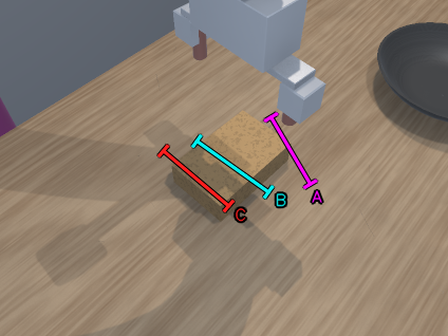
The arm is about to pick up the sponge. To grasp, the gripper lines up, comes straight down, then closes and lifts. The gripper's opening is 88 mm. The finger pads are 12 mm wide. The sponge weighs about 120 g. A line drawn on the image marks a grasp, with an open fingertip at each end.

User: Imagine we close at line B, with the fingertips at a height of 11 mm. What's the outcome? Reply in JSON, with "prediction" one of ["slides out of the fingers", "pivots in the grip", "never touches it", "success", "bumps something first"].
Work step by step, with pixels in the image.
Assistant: Open fingertips: (196, 141) and (268, 192)
Way in: clear.
The fingers overlap it by 15 mm from their tips.
Width at the pads: 60 mm
Once gripped, the pads press on it head-on.
Weight: about 120 g
Center of mass: (232, 162), 2 mm horizontally from the middle of where it's gripped
The pads can hold that.
Answer: {"prediction": "success"}
